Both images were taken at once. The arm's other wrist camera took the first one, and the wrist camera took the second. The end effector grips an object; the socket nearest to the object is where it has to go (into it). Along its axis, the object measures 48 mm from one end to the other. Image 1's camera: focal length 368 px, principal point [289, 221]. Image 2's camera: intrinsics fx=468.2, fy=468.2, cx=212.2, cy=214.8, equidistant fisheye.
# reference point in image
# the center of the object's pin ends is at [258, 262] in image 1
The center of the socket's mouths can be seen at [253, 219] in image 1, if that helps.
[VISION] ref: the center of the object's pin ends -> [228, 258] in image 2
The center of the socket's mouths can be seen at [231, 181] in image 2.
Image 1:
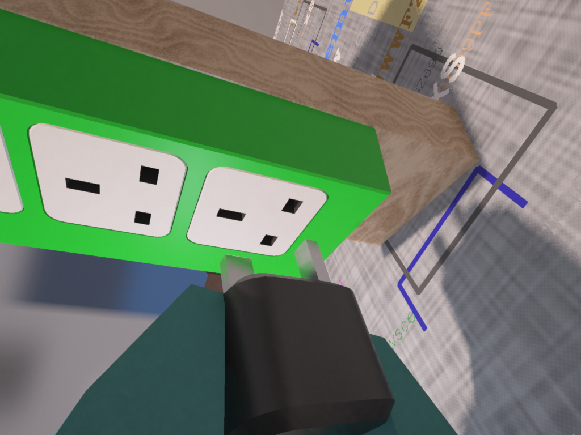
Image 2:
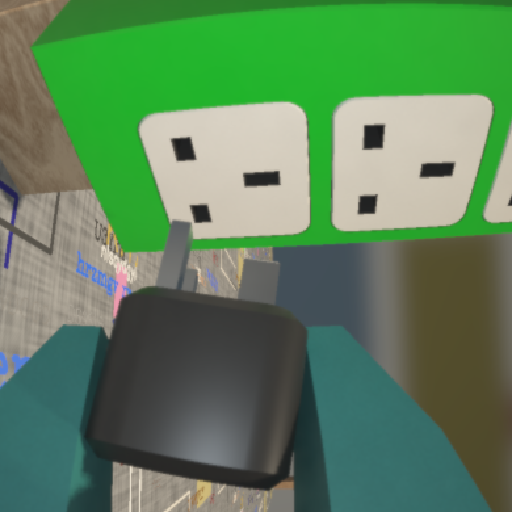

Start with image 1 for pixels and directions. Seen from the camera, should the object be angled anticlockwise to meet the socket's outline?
Yes
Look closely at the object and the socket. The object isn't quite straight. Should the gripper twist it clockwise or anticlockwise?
anticlockwise
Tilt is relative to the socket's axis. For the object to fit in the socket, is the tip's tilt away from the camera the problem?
Yes
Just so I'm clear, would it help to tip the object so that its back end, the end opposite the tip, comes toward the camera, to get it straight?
No
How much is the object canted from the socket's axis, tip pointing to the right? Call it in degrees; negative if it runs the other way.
-10
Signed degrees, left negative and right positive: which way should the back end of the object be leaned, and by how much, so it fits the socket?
-10°
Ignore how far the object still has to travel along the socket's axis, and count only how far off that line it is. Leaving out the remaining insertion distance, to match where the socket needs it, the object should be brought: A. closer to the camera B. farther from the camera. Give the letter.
B
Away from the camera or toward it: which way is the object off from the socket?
toward
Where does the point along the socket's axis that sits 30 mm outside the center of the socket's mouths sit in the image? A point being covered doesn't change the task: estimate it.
[251, 304]
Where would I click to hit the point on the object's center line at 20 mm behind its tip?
[271, 325]
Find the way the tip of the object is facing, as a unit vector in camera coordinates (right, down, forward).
[-0.22, -0.74, 0.63]
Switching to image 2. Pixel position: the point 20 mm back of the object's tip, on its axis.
[212, 342]
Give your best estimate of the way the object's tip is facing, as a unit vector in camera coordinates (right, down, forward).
[0.18, -0.84, 0.52]
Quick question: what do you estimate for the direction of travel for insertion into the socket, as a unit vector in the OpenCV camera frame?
[0.08, -0.74, 0.67]
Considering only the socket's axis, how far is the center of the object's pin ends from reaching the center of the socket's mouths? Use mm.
19 mm
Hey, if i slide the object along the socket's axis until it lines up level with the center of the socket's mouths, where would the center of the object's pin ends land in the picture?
[233, 197]
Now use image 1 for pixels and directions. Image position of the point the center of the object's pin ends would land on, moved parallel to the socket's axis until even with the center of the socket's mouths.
[259, 210]
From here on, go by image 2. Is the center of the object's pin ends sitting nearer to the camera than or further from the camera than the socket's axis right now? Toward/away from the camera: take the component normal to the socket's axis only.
further
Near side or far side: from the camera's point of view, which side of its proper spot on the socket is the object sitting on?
Far side
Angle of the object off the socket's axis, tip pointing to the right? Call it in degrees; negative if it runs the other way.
6
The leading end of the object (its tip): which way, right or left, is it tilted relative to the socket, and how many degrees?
Right, 6°
